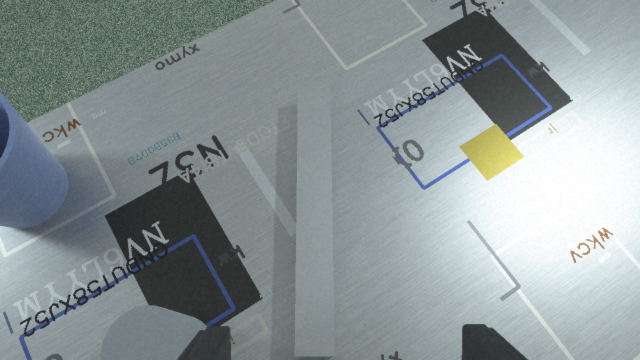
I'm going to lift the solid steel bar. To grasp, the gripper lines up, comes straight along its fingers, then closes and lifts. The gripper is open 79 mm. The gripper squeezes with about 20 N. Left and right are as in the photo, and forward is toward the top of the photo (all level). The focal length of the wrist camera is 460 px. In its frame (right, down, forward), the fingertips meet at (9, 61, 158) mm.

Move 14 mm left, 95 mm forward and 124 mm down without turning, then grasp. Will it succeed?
Yes
